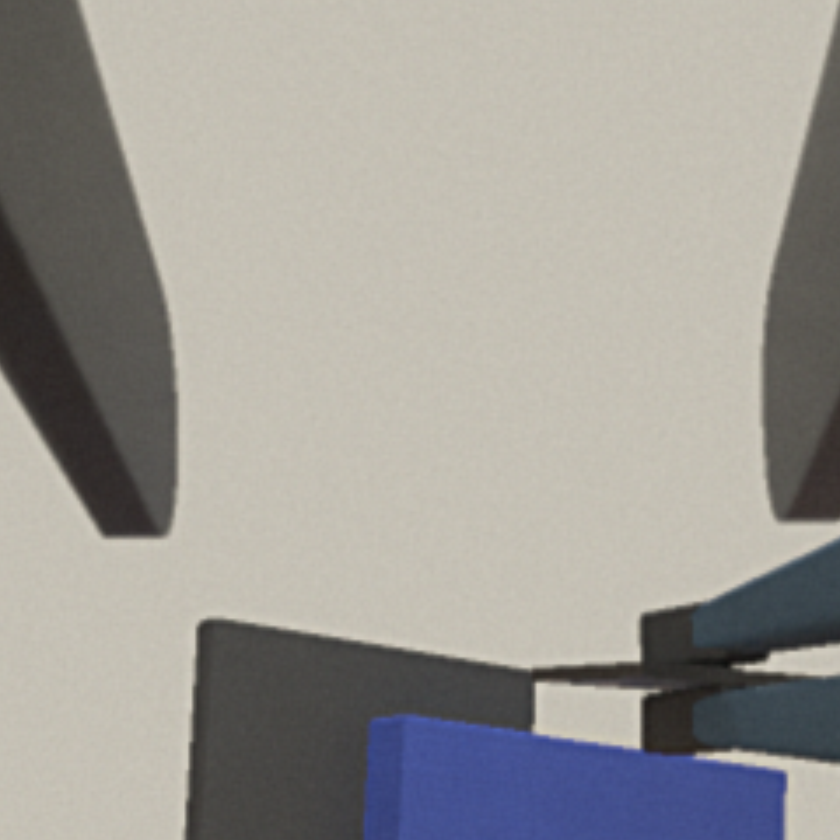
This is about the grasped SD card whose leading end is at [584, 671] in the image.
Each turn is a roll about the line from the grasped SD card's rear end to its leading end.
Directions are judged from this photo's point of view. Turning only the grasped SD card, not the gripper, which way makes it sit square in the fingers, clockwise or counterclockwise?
counterclockwise
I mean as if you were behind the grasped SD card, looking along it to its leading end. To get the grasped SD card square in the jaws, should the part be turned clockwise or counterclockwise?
clockwise
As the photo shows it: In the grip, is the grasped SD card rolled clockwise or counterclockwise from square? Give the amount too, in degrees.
clockwise, 4.1 degrees
